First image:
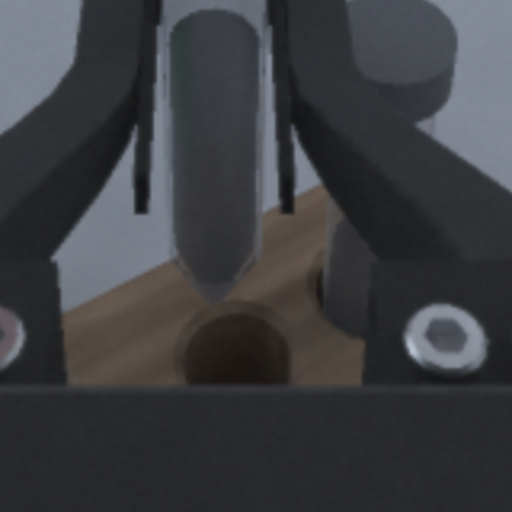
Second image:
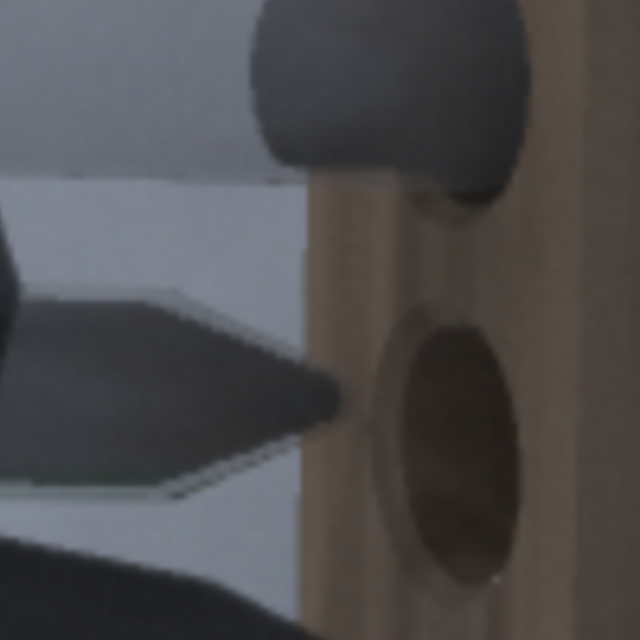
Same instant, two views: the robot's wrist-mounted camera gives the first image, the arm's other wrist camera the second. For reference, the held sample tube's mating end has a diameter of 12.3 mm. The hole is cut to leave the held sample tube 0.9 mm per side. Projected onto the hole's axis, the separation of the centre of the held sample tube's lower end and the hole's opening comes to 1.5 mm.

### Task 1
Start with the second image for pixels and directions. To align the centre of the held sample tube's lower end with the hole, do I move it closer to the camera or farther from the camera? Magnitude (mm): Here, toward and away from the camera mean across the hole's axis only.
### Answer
8.2 mm closer
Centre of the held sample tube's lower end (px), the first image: [214, 293]
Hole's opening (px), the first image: [237, 357]
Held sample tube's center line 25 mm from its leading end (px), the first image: [214, 169]
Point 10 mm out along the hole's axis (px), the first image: [238, 310]
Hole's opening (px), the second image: [441, 452]
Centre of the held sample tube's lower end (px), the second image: [343, 397]
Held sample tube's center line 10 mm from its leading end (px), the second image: [179, 394]
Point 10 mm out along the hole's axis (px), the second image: [268, 449]
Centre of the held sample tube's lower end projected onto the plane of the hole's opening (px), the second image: [367, 397]
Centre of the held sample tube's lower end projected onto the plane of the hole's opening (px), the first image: [214, 300]
